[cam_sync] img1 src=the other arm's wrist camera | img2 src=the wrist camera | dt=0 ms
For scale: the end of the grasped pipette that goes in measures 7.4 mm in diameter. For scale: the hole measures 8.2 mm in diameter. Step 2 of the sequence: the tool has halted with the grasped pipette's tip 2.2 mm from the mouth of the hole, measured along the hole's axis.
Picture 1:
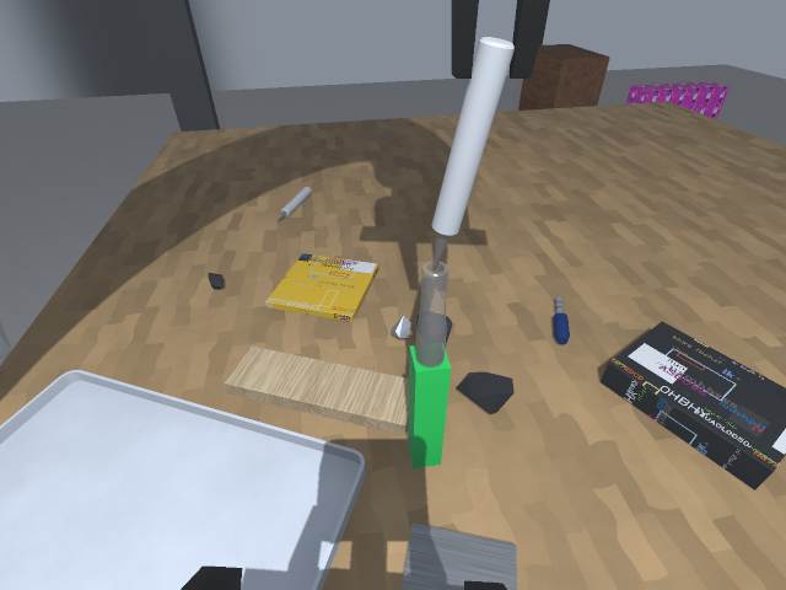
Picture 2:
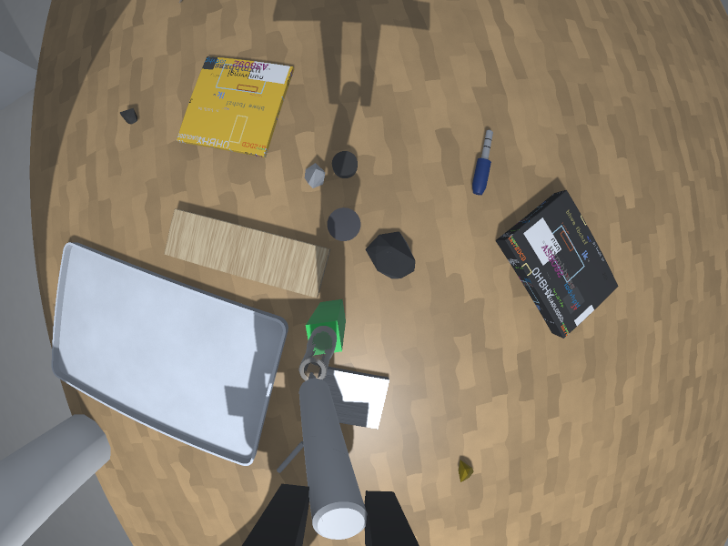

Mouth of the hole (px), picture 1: (435, 267)
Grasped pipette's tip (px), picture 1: (434, 264)
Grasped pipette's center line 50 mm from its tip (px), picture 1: (463, 163)
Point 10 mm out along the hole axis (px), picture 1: (436, 249)
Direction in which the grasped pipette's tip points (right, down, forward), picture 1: [-0.16, 0.76, 0.63]
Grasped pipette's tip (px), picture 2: (311, 373)
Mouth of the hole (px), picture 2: (312, 370)
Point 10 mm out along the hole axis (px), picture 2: (310, 378)
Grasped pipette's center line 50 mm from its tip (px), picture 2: (321, 429)
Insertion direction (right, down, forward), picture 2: [-0.02, -0.06, 1.00]
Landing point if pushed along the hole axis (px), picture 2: (311, 372)
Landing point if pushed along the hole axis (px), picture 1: (434, 268)
